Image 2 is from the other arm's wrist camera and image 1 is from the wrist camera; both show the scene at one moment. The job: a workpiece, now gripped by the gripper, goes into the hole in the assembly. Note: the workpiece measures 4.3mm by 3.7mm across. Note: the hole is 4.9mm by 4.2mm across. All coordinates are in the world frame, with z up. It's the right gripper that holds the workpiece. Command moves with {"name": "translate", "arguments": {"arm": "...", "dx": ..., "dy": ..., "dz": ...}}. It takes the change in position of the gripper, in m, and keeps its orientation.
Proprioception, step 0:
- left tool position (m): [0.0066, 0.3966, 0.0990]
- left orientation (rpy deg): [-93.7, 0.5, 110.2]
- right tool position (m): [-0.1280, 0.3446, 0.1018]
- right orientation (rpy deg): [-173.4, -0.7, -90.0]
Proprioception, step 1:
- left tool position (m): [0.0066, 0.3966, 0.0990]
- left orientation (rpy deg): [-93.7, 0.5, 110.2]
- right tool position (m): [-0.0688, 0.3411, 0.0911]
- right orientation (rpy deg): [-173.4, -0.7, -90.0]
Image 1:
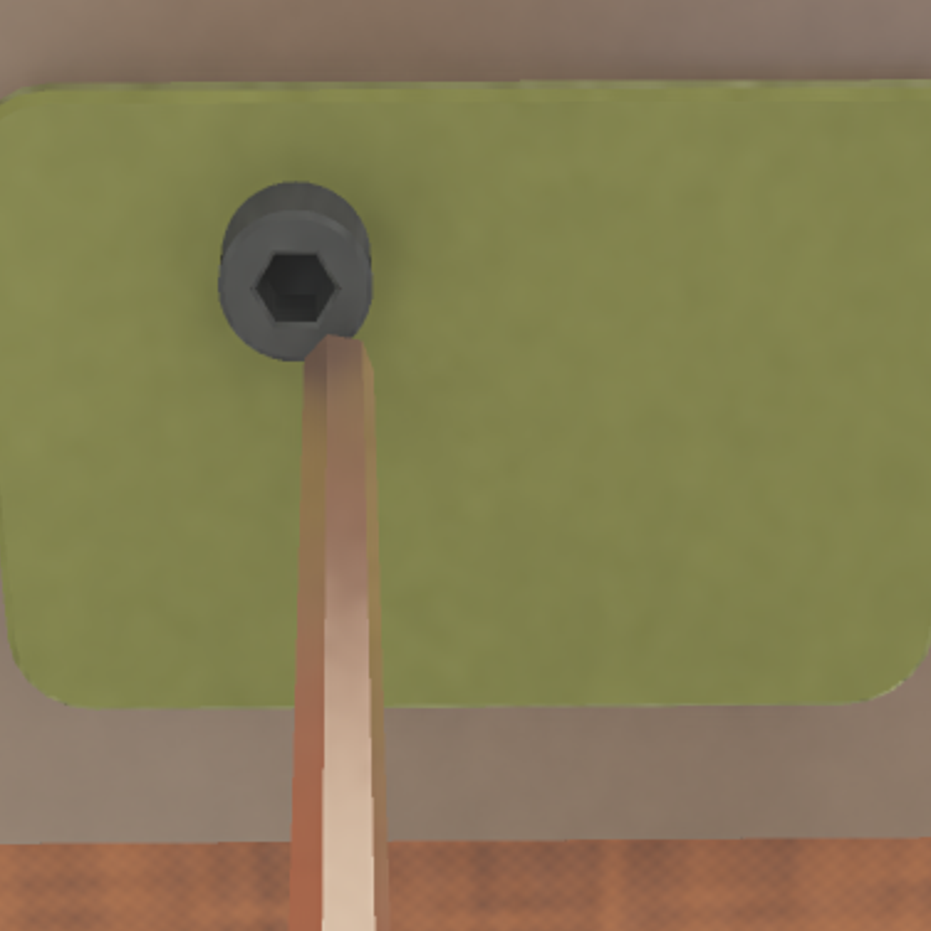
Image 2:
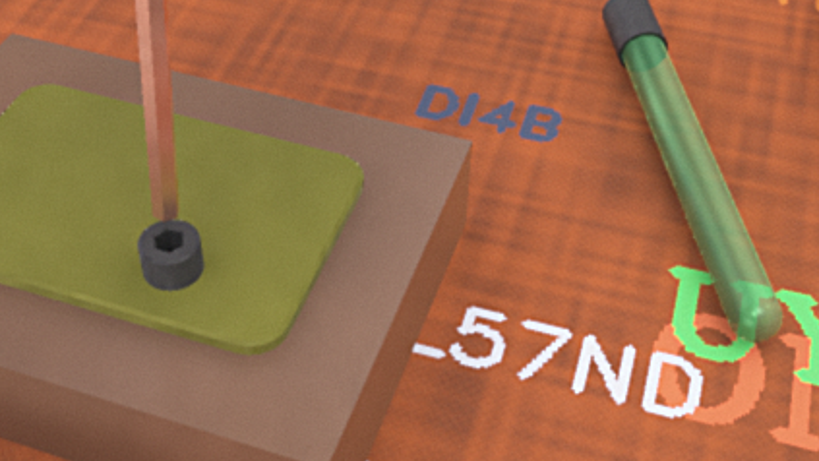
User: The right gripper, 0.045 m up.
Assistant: {"name": "translate", "arguments": {"arm": "right", "dx": 0.0000, "dy": 0.0000, "dz": 0.0450}}
